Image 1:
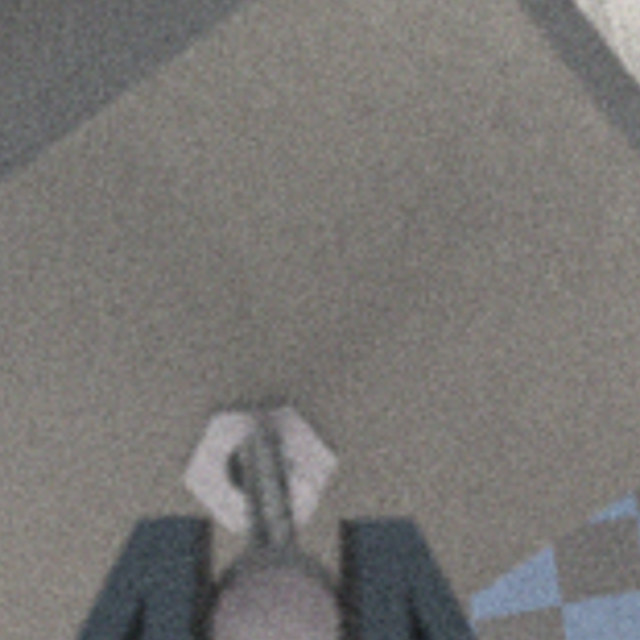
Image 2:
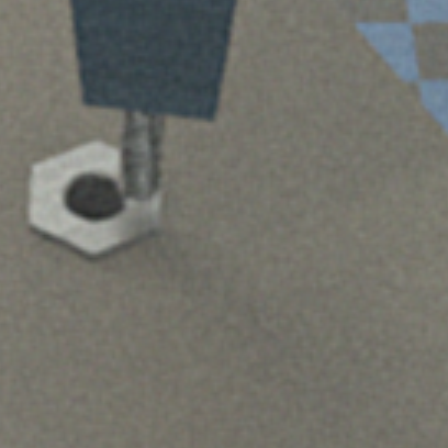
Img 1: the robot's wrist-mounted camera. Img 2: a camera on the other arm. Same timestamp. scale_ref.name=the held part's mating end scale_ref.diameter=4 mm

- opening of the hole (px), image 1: (259, 469)
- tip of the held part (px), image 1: (264, 446)
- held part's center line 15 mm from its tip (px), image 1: (272, 555)
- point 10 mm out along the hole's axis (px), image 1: (264, 540)
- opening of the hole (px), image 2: (95, 195)
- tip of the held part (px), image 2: (139, 185)
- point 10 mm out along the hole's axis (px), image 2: (97, 120)
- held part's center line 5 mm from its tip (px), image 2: (140, 147)
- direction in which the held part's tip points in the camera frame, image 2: [-0.03, 0.63, 0.78]
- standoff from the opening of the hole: 2.5 mm
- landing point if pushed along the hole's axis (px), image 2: (138, 204)
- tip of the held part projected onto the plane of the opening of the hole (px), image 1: (263, 429)
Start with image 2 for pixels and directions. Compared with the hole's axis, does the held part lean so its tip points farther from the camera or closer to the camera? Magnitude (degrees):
0 deg
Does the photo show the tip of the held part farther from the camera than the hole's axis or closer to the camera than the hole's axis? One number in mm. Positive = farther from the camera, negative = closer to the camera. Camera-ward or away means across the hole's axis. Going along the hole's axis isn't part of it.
-0.8
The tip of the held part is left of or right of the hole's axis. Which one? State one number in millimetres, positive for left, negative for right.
-3.9
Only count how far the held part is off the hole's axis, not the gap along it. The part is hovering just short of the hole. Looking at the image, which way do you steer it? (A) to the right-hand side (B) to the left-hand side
B
